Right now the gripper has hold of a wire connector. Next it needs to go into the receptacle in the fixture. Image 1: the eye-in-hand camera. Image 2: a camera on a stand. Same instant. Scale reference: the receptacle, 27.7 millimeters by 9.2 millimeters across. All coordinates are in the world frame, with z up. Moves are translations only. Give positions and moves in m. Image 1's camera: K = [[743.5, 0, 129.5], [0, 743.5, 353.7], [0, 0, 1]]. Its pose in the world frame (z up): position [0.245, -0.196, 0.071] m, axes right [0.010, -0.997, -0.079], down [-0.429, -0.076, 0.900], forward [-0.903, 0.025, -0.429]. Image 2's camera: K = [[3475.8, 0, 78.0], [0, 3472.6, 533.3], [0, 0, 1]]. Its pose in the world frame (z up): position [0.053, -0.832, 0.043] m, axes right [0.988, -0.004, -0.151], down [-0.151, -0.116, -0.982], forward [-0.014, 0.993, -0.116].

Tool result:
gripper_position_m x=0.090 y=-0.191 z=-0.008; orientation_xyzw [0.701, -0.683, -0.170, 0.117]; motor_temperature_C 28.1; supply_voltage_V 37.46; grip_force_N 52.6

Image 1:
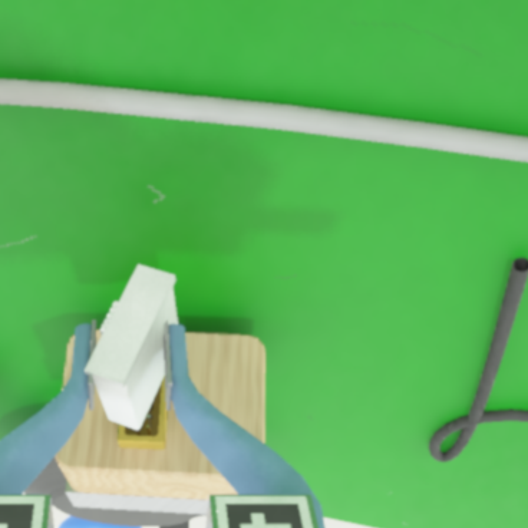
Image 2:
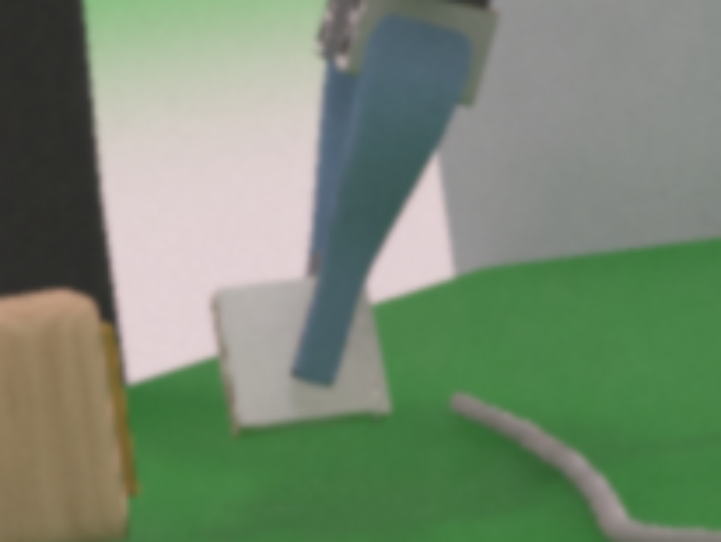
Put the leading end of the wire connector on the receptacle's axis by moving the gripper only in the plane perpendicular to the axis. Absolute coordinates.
x=0.090 y=-0.189 z=-0.013
